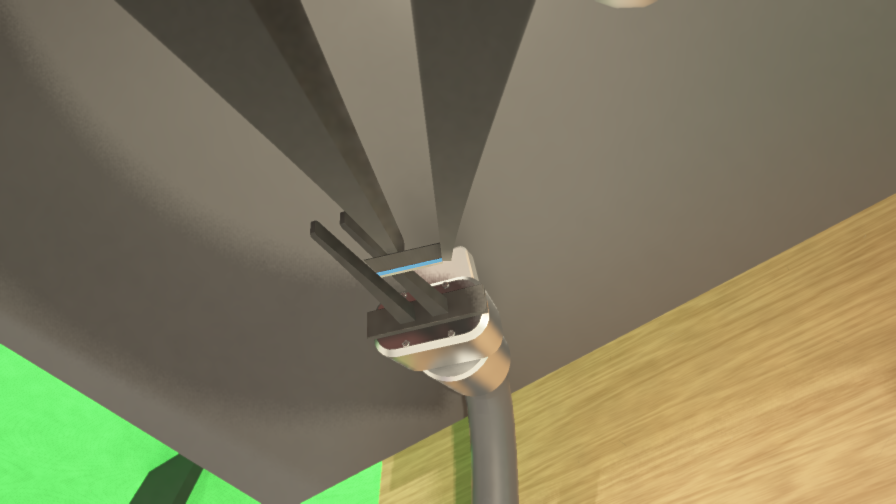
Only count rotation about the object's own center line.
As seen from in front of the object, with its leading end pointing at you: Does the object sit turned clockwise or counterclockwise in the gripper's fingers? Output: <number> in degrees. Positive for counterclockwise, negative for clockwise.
-11.1
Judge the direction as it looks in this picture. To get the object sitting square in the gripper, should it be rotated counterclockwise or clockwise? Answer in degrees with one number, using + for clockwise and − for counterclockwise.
11.1
